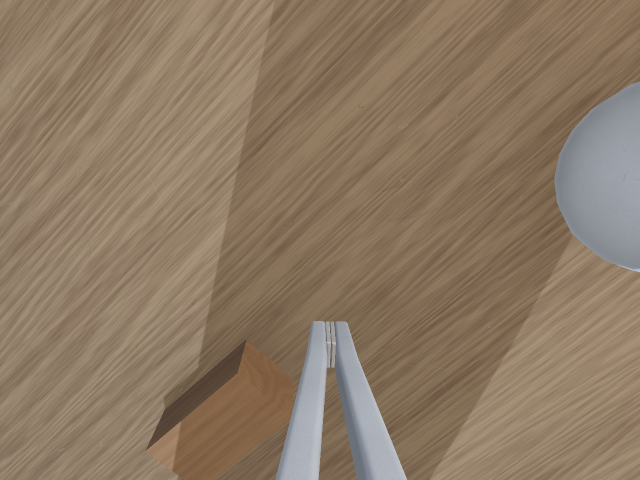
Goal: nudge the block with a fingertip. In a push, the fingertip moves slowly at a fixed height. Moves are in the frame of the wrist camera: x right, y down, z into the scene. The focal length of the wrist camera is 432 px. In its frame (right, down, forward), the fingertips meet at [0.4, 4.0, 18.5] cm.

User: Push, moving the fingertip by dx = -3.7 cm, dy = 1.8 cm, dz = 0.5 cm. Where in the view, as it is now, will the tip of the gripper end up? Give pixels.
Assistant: [244, 370]

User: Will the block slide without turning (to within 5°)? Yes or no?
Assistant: No

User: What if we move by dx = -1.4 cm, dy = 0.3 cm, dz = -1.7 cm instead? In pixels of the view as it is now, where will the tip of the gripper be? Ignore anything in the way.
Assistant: [294, 351]
